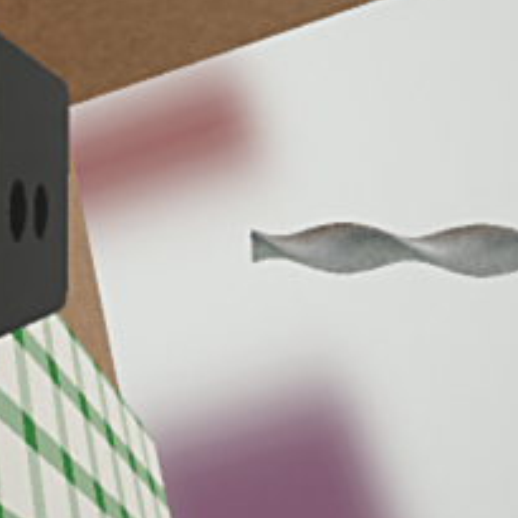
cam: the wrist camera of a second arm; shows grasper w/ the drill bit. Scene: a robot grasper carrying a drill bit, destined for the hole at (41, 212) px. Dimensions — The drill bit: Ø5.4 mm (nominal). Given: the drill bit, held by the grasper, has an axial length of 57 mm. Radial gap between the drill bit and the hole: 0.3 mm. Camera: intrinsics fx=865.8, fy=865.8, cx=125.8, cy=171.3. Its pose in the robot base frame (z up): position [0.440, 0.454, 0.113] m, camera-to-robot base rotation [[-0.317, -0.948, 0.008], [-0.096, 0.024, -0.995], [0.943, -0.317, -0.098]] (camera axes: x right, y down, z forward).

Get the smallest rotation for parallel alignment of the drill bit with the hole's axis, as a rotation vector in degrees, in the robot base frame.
[3, 0, 1]
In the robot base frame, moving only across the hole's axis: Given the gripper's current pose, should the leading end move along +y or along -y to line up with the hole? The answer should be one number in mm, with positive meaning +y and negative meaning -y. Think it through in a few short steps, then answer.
Move toward the bottom of the picture ≈ -3.5 mm, along [-0.94, 0.09, -0.32]
Move to the far side ≈ -3.4 mm, along [-0.10, -0.99, 0.02]
y: -3.5 × 0.09 + -3.4 × -0.99 = 3.1 mm
So: +3.1
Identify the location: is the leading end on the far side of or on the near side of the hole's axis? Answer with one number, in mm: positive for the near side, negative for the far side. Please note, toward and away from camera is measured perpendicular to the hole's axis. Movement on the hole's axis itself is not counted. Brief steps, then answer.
Leading end at [251, 246], hole at [41, 212]
Gap along the axis ≈ 22.1 mm
Pushed straight in, it lands at [48, 244]
Its miss has a component of 7.7 px to the far side
Scale that way ≈ 2.25 px/mm
Offset = 7.7 / 2.25 = 3.4 mm
So: -3.4
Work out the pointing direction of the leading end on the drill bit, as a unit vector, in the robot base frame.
[0.31, -0.11, -0.94]
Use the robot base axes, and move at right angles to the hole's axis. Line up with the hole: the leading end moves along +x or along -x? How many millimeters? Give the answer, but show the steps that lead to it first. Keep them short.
Move toward the bottom of the picture ≈ -3.5 mm, along [-0.94, 0.09, -0.32]
Move to the far side ≈ -3.4 mm, along [-0.10, -0.99, 0.02]
x: -3.5 × -0.94 + -3.4 × -0.1 = 3.6 mm
So: 3.6 mm +x
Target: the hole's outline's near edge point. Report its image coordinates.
[34, 211]
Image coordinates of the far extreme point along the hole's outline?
[48, 212]
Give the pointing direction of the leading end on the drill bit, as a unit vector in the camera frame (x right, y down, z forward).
[-0.98, 0.00, 0.20]
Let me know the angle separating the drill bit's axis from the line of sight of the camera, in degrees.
87
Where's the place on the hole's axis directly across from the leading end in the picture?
[251, 213]
